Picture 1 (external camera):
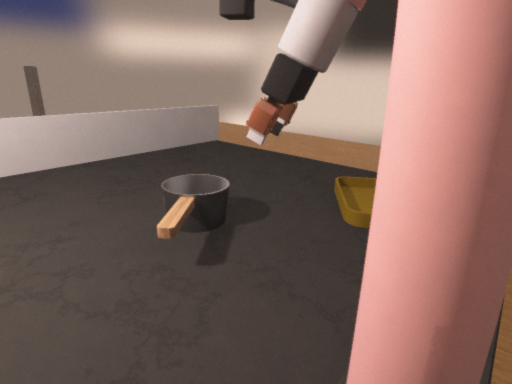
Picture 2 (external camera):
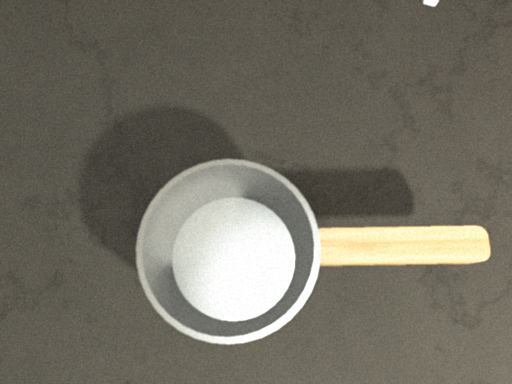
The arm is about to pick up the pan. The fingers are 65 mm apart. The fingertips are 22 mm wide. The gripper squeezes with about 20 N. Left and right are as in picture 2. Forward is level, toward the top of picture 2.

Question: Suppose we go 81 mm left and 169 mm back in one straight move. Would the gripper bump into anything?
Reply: No.
